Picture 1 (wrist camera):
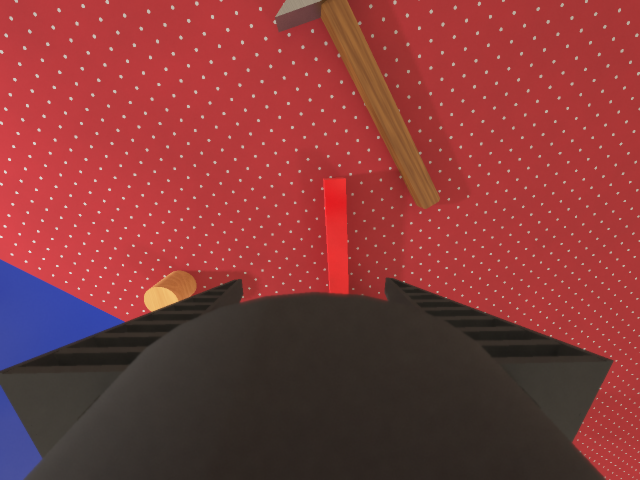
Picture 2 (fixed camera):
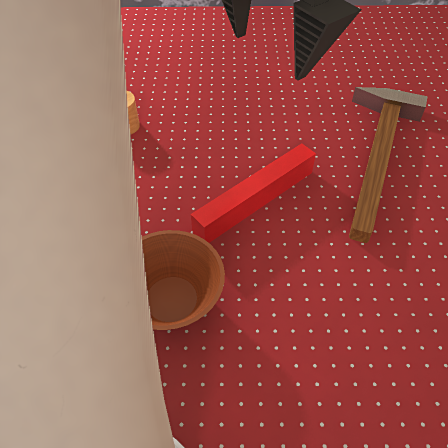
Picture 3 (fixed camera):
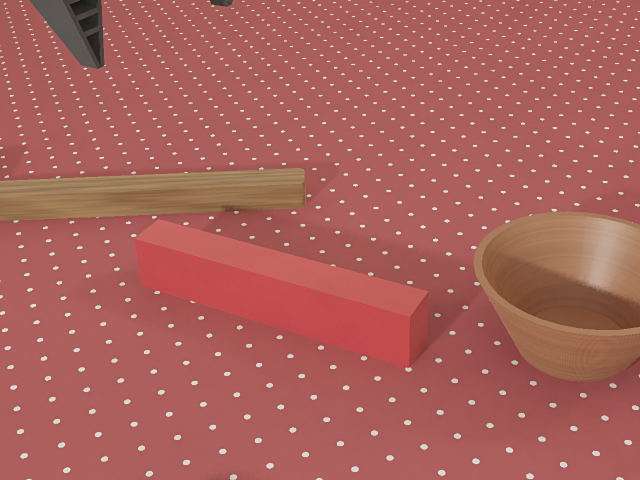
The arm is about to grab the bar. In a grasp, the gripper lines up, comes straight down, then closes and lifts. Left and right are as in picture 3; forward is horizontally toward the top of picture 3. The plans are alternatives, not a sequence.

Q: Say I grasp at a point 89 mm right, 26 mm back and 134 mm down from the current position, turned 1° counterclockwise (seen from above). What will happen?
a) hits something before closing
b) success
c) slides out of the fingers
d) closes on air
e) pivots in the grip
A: b

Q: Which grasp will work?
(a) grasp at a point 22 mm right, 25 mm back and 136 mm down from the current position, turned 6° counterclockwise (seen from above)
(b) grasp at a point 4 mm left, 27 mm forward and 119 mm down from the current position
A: (b)

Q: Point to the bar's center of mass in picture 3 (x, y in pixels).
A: [274, 288]

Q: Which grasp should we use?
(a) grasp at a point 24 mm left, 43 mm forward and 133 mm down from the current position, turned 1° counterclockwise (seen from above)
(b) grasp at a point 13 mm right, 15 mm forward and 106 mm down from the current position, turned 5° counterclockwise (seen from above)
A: (a)

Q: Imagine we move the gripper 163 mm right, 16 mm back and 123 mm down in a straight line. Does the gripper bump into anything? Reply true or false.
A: true

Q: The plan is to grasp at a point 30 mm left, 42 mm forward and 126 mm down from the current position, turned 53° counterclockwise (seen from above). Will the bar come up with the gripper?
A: No

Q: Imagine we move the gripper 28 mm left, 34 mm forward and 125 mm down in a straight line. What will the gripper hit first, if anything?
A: Nothing

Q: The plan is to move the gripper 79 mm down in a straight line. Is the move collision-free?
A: Yes.

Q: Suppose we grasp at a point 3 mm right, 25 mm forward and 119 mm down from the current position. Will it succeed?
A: Yes

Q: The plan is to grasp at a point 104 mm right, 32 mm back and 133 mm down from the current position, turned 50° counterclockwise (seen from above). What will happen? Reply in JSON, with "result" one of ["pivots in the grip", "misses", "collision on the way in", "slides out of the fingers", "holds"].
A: {"result": "slides out of the fingers"}
